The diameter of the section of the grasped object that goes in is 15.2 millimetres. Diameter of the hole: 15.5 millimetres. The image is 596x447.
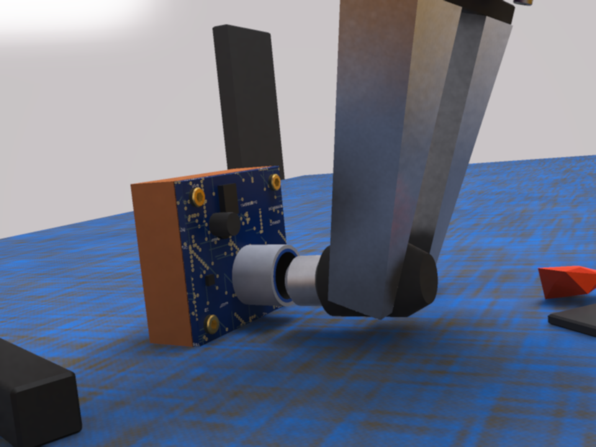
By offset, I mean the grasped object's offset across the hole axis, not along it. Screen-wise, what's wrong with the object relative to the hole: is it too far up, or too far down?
It's too far down on the screen.
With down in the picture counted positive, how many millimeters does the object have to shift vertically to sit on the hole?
-2 mm
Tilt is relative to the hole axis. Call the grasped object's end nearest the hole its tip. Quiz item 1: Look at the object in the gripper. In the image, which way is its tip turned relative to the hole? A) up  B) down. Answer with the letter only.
B
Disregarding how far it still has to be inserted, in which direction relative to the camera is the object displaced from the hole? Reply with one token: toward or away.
toward
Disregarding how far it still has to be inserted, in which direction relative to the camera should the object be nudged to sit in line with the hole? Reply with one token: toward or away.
away
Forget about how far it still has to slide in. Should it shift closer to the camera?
No
